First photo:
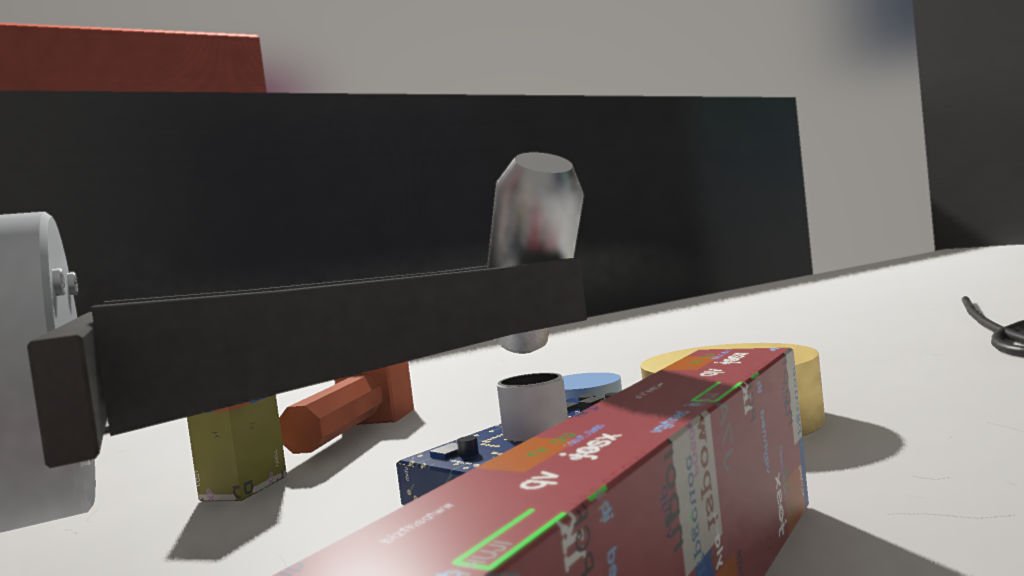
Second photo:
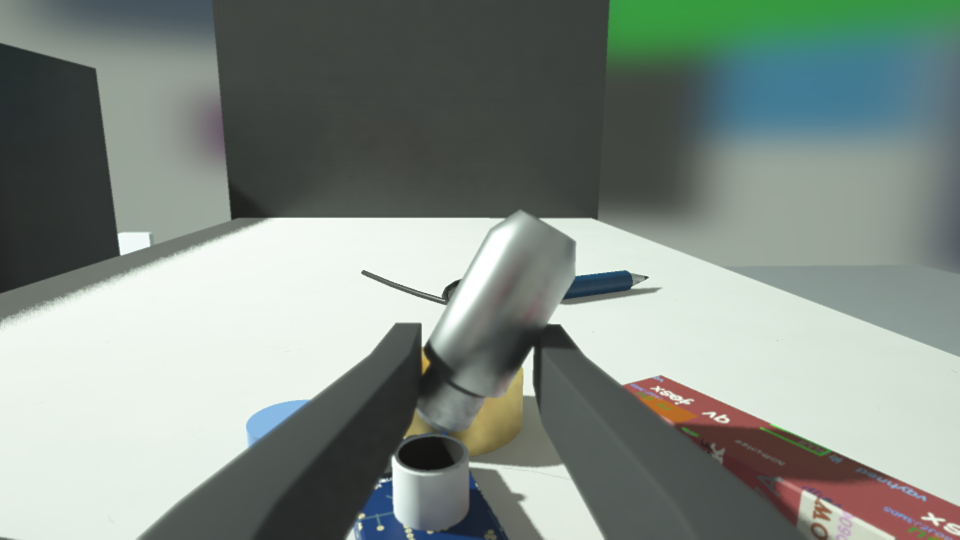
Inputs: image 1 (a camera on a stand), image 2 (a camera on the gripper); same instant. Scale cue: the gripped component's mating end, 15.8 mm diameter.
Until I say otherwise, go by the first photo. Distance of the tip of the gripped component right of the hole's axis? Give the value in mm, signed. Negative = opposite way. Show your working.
Leading end at (518, 342), hole at (529, 379)
Gap along the axis ≈ 11.0 mm
Pushed straight in, it lands at (523, 381)
Its miss has a component of 6.5 px left
Scale that way ≈ 3.57 px/mm
Offset = 6.5 / 3.57 = 1.8 mm
Final answer: -1.8

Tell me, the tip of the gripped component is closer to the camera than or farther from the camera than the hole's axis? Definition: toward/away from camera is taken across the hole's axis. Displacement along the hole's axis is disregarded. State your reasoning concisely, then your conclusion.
The first photo: leading end at (518, 342), hole at (529, 379)
The second photo: leading end at (436, 417), hole at (431, 452)
Let g be the gap along the axis, d the offset away from the first photo's camera, and s the offset to the right in the first photo
s ≈ -1.8 mm
In the first photo it looks 10.4 mm out along the axis: 0.98 g + 0.18 d = 10.4
In the second photo it looks 1.4 mm across the axis (right is positive): -0.85 d + 0.53 s = 1.4
Solving: g = 11.1 mm, d = -2.8 mm
Final answer: closer

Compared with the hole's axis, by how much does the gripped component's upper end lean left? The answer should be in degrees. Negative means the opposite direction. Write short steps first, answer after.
Leading end at (518, 342)
50 mm back along its center line: (542, 172)
If it were straight, that would be at (497, 162)
The difference has a component of 41.5 px right
At about 3.84 px/mm, that's 41.5 / 3.84 = 10.8 mm
Its upper end leans asin(10.8 / 50) = 12° that way, so its leading end points left
Final answer: -12

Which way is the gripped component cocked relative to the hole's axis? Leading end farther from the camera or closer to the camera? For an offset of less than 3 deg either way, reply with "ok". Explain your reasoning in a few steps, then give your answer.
If it were straight, the gripped component would be seen about 83° from end-on
It's seen about 58° from end-on
Its upper end leans 83 - 58 = 25° closer to the camera, so its leading end points farther from the camera
Final answer: farther
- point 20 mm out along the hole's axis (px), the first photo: (521, 309)
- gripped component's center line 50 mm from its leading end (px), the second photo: (542, 235)
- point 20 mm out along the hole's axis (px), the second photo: (430, 377)
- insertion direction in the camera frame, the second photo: [-0.01, 0.98, 0.21]
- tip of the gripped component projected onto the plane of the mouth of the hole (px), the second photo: (437, 458)

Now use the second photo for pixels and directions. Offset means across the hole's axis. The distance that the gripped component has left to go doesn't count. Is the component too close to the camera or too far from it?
Too close

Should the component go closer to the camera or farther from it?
Farther
